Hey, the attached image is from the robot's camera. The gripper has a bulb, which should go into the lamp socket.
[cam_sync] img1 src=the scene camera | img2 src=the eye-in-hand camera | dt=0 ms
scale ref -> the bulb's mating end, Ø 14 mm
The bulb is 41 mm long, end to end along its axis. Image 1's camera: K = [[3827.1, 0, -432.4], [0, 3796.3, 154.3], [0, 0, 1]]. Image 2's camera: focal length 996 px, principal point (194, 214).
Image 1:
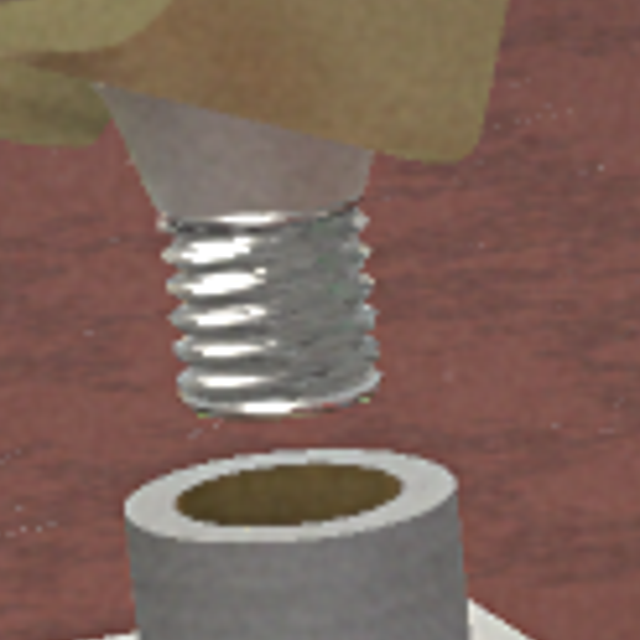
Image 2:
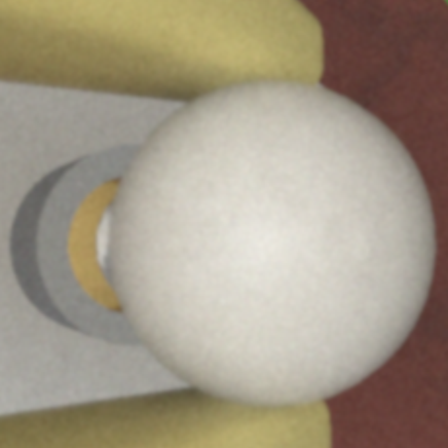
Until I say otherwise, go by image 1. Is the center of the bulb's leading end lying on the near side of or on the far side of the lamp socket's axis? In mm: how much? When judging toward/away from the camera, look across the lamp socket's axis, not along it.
0.3 mm to the far side

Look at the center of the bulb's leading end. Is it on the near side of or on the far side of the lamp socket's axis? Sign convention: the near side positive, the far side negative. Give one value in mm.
-0.3
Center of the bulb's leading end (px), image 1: (280, 395)
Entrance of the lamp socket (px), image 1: (288, 494)
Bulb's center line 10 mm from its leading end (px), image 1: (265, 252)
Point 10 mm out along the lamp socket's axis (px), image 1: (273, 353)
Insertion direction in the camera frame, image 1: [0.13, 0.98, 0.17]
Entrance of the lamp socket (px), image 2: (137, 244)
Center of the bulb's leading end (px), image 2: (158, 244)
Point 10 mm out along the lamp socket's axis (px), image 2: (164, 244)
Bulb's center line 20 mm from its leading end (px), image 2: (226, 243)
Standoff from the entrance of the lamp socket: 6.9 mm
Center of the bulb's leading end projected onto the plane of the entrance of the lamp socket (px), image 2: (140, 244)
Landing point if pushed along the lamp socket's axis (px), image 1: (291, 493)
